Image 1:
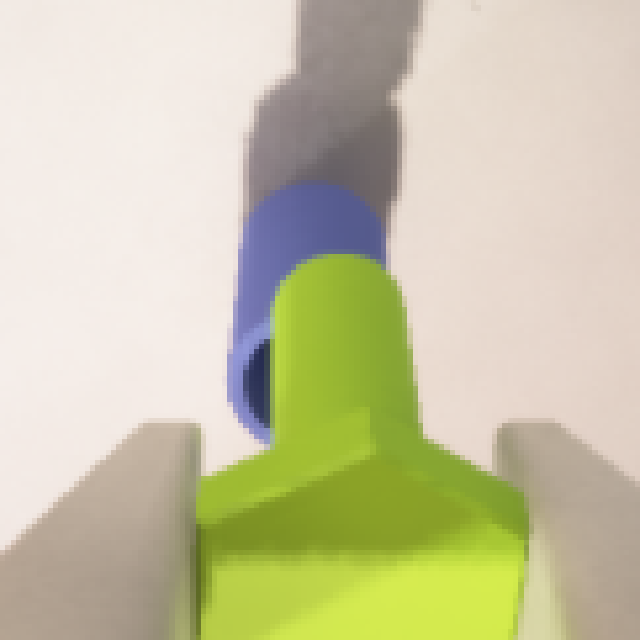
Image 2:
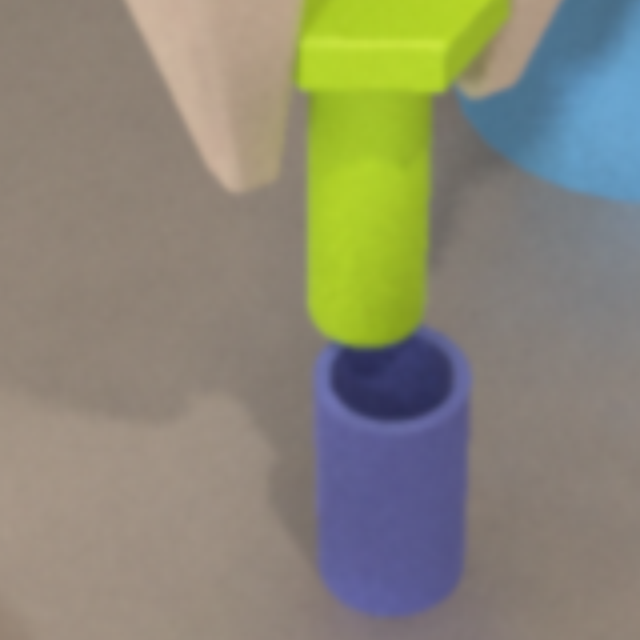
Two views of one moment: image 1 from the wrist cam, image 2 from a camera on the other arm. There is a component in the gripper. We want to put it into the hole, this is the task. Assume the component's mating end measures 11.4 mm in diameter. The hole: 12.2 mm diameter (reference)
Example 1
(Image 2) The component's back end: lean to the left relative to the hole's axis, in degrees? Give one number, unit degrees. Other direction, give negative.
-1
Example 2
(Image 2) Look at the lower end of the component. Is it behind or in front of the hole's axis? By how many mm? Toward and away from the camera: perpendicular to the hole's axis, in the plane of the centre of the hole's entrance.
behind, 8.0 mm
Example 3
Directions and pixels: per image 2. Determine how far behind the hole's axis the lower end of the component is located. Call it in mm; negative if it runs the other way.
+8.0
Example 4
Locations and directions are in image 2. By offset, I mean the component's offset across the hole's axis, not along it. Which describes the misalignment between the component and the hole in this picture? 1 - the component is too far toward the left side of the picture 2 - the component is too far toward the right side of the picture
1
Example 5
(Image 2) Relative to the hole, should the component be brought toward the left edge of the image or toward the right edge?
It should be brought toward the right edge.
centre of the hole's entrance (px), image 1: (311, 385)
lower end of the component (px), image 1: (339, 313)
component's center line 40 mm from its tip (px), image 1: (357, 603)
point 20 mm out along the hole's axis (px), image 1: (310, 513)
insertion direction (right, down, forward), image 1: [0.02, -0.53, 0.85]
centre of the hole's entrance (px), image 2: (392, 376)
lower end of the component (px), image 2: (366, 306)
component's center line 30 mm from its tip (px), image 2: (370, 63)
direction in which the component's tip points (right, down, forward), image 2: [-0.07, 0.69, 0.72]
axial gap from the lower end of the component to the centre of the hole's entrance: 1.6 mm
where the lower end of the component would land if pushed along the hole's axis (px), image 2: (367, 318)
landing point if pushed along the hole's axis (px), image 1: (339, 304)
